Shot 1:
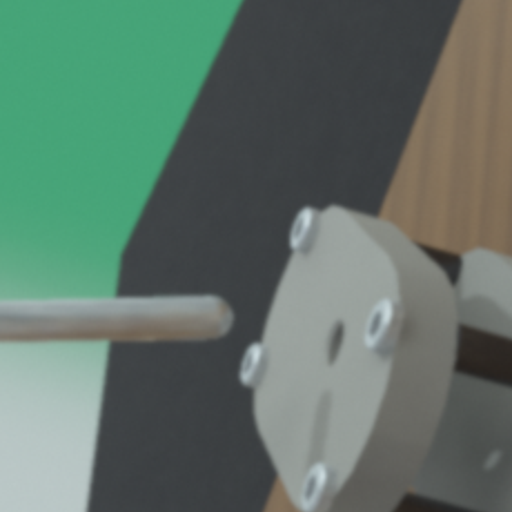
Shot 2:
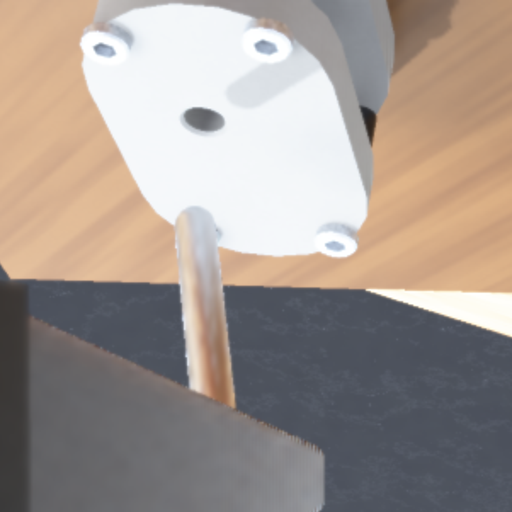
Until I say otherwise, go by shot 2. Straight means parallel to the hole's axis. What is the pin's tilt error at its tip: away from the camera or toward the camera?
The tip is off by 10° away from the camera.
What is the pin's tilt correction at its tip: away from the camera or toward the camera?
The tip needs 10° toward the camera.
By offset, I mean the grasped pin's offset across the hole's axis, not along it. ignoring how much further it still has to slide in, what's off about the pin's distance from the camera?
it's too far
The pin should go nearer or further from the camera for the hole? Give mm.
Nearer, 1.1 mm.
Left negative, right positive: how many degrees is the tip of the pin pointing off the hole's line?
-14°
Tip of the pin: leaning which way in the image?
Left
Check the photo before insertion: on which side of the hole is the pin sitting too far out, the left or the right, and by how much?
The right, 1.1 mm
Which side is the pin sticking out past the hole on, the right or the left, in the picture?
right
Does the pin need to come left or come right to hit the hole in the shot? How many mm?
Left, 1.1 mm
